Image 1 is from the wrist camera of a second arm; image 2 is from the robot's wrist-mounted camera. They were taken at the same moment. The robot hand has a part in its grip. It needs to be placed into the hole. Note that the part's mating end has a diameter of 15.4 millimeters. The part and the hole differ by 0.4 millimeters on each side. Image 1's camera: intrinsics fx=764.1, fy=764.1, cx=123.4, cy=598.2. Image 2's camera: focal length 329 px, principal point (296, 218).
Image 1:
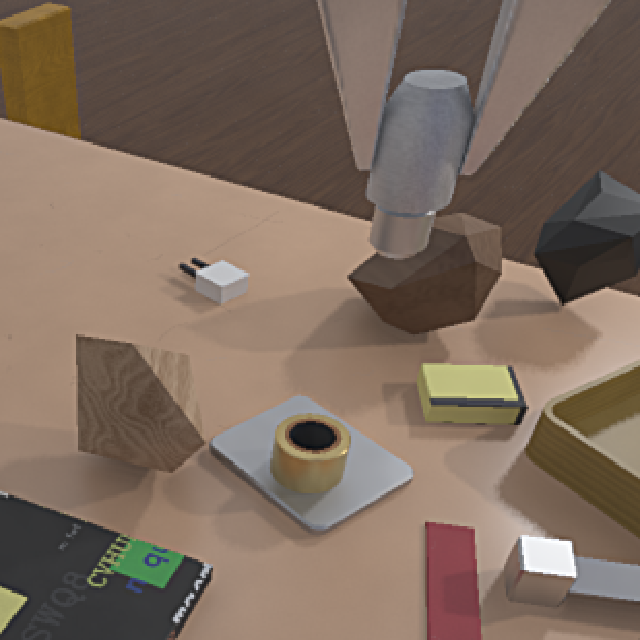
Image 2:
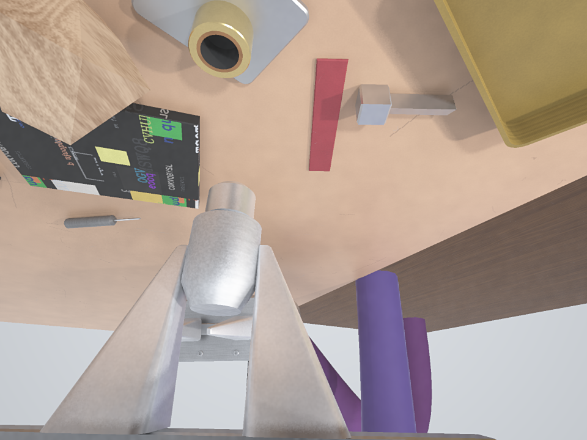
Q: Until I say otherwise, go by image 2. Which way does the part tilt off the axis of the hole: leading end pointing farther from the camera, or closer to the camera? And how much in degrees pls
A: farther, 1°
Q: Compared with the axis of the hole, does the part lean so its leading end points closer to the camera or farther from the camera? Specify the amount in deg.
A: farther, 1°
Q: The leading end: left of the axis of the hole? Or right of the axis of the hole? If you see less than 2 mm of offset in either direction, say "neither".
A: right
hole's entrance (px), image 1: (312, 435)
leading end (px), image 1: (396, 249)
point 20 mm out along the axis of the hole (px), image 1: (322, 386)
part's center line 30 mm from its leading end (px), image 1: (424, 126)
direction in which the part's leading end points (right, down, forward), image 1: [0.04, 0.65, 0.76]
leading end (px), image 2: (233, 190)
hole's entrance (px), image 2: (219, 52)
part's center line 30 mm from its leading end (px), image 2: (220, 276)
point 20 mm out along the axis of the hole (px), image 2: (213, 85)
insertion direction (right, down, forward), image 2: [0.02, -0.88, 0.47]
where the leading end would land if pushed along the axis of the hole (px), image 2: (250, 58)
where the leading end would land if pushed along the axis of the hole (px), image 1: (349, 444)
